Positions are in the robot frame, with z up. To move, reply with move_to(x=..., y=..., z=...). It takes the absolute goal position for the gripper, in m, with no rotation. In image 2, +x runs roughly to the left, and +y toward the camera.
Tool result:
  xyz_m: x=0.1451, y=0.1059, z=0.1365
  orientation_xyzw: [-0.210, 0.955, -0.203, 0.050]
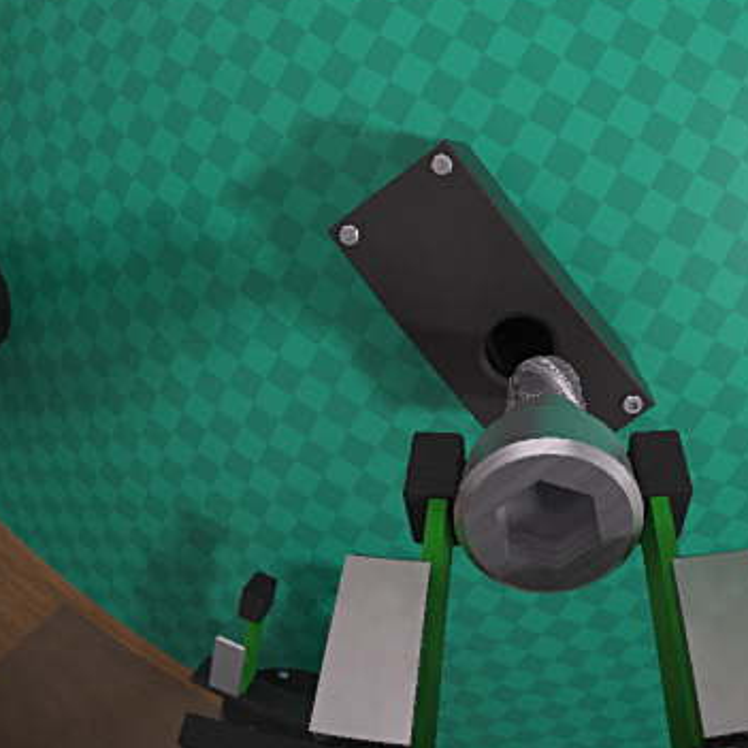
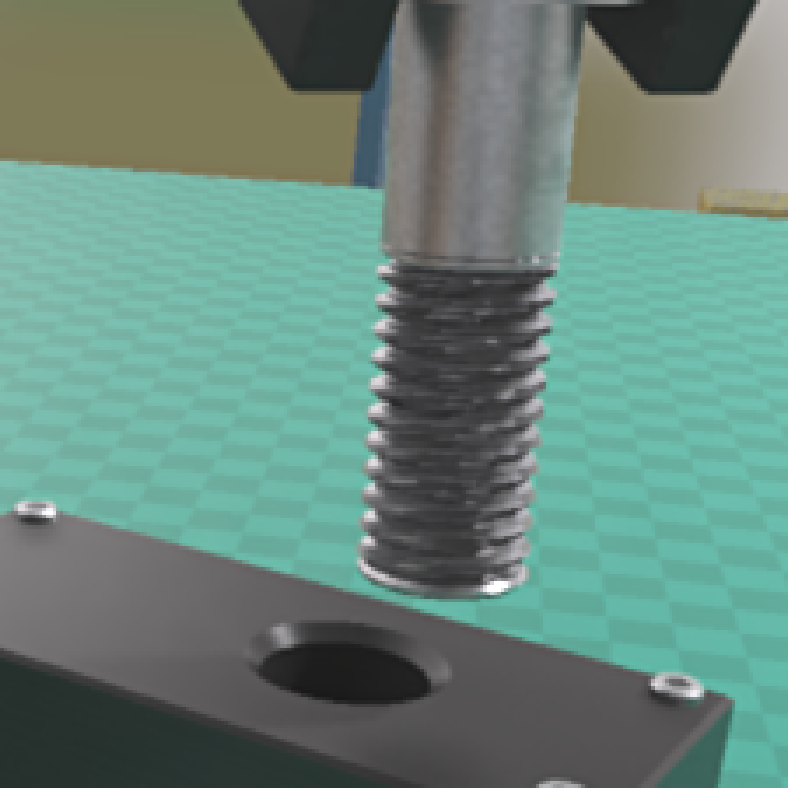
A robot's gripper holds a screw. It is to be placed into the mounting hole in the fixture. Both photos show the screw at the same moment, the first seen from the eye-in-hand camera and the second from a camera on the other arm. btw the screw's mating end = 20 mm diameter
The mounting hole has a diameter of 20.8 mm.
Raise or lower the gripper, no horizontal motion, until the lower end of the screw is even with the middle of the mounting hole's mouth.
move_to(x=0.1451, y=0.1059, z=0.1231)
